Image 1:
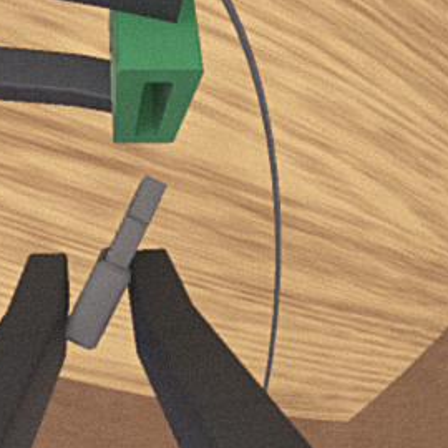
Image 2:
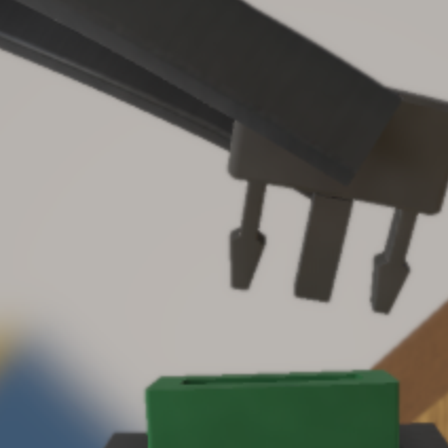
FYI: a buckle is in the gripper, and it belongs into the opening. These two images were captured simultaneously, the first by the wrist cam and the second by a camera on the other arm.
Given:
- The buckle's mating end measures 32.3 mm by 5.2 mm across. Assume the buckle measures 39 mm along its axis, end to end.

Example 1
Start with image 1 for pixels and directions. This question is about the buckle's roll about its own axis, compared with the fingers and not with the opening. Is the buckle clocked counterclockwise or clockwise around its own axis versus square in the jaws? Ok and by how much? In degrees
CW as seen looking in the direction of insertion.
counterclockwise, 3 degrees
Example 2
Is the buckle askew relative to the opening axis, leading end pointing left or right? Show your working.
Leading end at [152, 183]
30 mm back along its center line: [98, 294]
If it were straight, that would be at [156, 308]
The difference has a component of 58.8 px left
At about 4.2 px/mm, that's 58.8 / 4.2 = 14.0 mm
Its back end leans asin(14.0 / 30) = 28° that way, so its leading end points right
Answer: right
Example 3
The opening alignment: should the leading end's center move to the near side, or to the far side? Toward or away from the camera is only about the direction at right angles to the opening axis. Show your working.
Image 1: leading end at [152, 183], opening at [151, 113]
Image 2: leading end at [311, 295], opening at [271, 379]
Let g be the gap along the axis, d the offset away from image 1's camera, and s the offset to the right in image 1
s ≈ -0.6 mm
In image 1 it looks 16.9 mm out along the axis: 0.92 g + 0.38 d = 16.9
In image 2 it looks 7.6 mm across the axis (right is positive): 0.99 d - 0.12 s = 7.6
Solving: g = 15.2 mm, d = 7.6 mm
Answer: near side
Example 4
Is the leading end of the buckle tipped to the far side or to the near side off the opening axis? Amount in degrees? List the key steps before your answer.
If it were straight, the buckle would be seen about 76° from end-on
It's seen about 86° from end-on
Its back end leans 86 - 76 = 10° to the far side, so its leading end points to the near side
Answer: near side, 10 degrees
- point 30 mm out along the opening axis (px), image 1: [157, 240]
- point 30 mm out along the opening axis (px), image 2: [266, 214]
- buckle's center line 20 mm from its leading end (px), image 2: [334, 191]
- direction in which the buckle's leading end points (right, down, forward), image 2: [-0.16, 0.83, 0.53]
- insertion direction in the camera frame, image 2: [0.03, 0.99, 0.10]
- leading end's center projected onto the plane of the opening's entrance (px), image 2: [313, 377]
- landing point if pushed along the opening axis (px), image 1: [149, 124]
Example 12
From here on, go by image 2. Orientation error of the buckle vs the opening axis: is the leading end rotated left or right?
left
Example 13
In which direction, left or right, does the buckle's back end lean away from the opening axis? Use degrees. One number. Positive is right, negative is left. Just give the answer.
12
